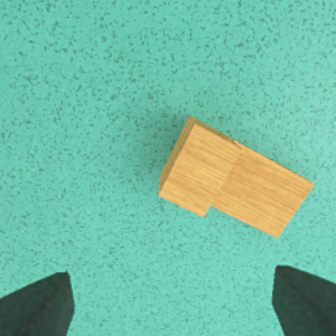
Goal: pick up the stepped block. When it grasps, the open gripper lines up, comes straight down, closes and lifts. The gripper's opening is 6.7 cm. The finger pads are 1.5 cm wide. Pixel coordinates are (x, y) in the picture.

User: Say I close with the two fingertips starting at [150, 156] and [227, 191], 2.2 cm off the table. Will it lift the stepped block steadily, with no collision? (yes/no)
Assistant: yes
